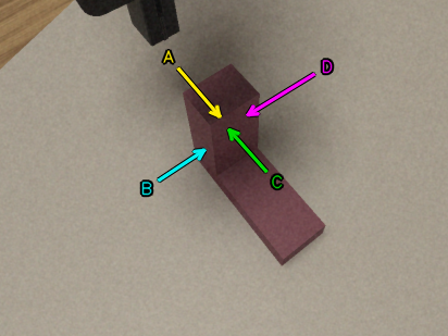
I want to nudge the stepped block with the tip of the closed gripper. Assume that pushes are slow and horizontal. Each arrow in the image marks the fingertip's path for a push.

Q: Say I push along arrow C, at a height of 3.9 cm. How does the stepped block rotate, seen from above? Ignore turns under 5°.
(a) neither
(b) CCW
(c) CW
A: a
